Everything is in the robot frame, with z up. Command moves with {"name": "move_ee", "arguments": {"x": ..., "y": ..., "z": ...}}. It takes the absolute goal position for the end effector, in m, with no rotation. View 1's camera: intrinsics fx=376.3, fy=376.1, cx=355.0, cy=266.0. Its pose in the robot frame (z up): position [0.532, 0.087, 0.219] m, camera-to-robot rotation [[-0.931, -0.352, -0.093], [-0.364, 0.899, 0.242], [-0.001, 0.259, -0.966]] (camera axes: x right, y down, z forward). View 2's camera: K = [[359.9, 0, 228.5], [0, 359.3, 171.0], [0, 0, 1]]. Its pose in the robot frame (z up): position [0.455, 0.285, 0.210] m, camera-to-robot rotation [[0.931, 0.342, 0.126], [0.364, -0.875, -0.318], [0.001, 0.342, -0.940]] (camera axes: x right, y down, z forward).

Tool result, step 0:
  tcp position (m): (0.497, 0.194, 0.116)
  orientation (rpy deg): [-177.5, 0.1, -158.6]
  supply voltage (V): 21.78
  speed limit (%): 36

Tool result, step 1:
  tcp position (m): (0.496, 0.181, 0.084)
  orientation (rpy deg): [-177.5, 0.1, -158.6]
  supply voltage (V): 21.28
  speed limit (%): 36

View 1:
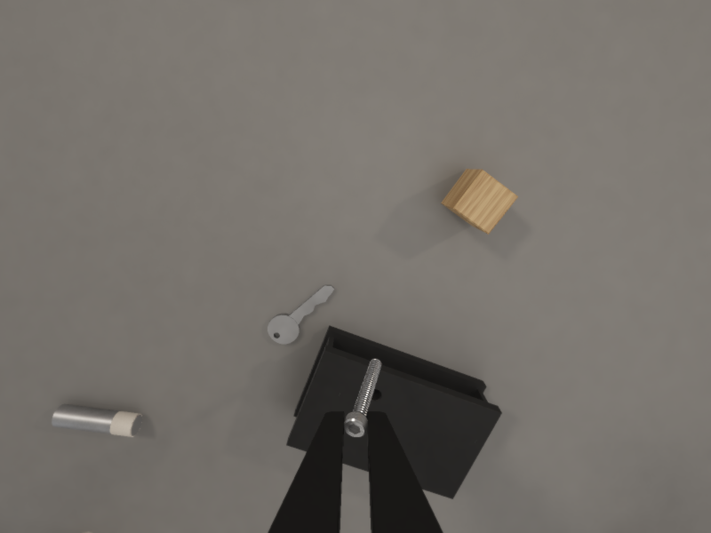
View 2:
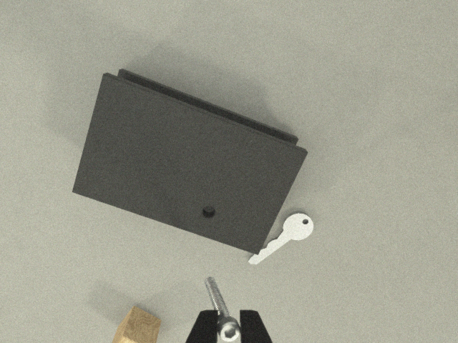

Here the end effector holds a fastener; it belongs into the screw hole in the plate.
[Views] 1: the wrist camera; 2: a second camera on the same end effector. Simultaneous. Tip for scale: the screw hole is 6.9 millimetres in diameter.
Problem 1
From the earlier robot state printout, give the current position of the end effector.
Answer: (0.496, 0.181, 0.084)
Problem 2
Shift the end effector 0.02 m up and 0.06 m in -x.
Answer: {"name": "move_ee", "arguments": {"x": 0.436, "y": 0.181, "z": 0.104}}
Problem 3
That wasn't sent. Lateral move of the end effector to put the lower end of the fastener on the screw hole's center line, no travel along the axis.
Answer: {"name": "move_ee", "arguments": {"x": 0.484, "y": 0.209, "z": 0.084}}
